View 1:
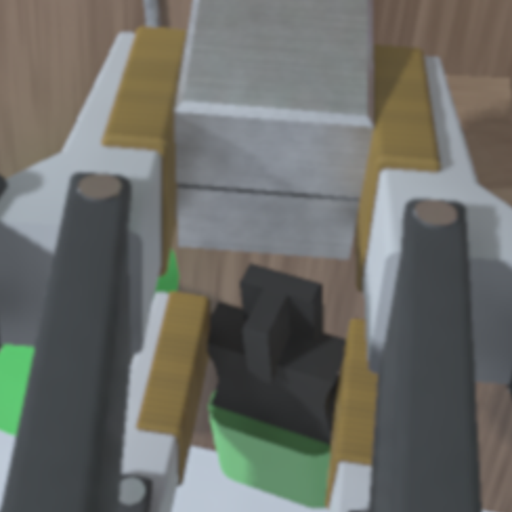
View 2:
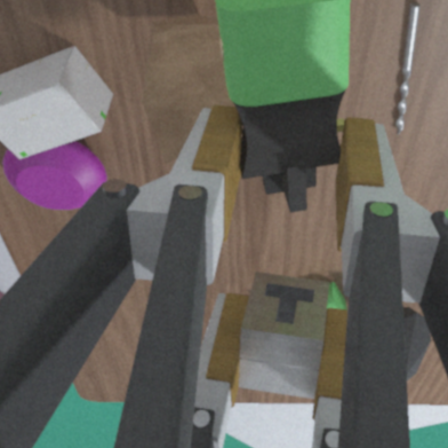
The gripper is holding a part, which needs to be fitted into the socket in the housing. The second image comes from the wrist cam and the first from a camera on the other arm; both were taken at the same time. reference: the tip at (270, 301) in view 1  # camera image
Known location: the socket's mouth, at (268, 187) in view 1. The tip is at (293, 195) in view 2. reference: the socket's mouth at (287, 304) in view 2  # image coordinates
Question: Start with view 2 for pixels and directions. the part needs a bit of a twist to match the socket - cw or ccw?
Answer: cw
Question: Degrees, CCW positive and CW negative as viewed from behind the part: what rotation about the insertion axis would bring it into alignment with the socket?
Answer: -19°
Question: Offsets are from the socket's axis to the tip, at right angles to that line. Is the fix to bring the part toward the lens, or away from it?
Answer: Toward the lens, 4.8 mm.
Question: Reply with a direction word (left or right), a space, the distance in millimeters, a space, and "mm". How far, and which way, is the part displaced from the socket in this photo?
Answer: left 1.6 mm
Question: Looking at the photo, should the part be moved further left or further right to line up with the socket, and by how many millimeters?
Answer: Further right, 1.6 mm
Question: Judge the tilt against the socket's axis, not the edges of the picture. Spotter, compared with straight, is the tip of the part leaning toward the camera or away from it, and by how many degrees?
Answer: Away from the camera, 4°
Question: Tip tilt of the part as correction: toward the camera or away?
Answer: As correction, the tip should be tilted 4° toward the camera.
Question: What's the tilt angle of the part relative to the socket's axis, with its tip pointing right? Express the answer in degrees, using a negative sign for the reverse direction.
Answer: 7
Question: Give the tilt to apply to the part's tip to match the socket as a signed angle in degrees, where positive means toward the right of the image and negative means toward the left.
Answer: -7°
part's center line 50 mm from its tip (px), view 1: (284, 441)
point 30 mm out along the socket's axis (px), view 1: (260, 295)
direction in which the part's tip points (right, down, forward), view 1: [-0.06, -0.70, -0.71]
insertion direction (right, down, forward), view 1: [0.05, -0.65, -0.76]
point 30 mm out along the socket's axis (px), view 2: (295, 230)
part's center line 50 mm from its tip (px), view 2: (283, 26)
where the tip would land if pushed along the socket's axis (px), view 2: (283, 292)
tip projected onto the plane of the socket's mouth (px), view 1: (282, 165)
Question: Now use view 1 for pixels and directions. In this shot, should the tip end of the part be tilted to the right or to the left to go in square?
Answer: It should be tilted to the right.
